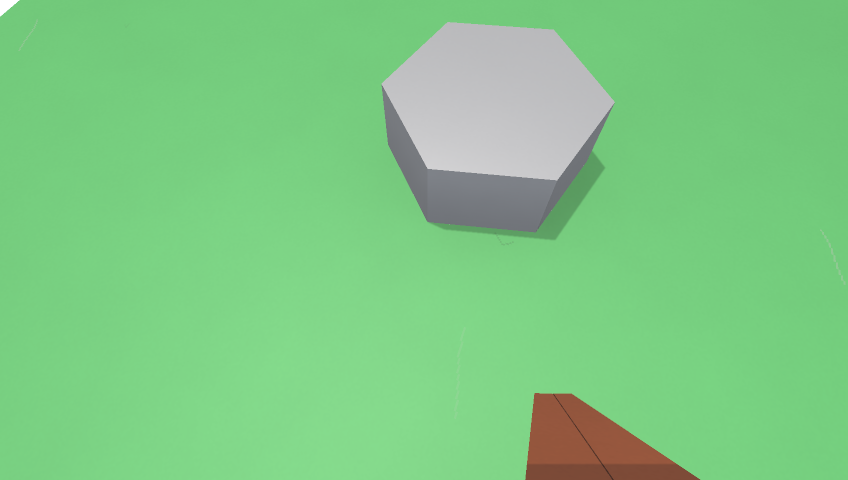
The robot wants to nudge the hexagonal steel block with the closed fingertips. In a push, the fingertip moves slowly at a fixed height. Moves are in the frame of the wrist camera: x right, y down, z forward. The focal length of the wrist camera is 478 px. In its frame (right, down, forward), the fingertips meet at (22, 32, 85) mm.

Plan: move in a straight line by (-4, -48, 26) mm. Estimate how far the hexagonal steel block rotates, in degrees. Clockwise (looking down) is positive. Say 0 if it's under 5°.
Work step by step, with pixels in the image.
The push goes from (549, 419) to (503, 169).
In the image, it goes mostly up.
The center of mass is at (490, 125). Projected to the push's height, it's at (492, 114).
The push's line passes through the center of mass.
Pushing up, through the center of mass, slides it with almost no turn.
Answer: 0
